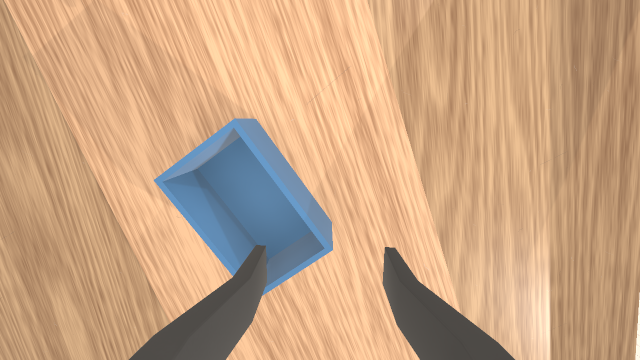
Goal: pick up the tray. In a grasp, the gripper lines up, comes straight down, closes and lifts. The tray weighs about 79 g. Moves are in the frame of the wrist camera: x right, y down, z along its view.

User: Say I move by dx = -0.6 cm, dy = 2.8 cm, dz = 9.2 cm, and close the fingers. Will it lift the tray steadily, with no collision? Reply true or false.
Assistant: false

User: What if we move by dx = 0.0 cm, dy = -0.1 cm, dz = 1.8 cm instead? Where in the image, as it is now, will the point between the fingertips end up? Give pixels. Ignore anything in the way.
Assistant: [324, 253]

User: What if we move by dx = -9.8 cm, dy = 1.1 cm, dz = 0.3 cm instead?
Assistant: [127, 286]

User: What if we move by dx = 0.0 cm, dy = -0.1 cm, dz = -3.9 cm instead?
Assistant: [326, 293]

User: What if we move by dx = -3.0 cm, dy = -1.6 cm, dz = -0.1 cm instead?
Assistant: [262, 232]
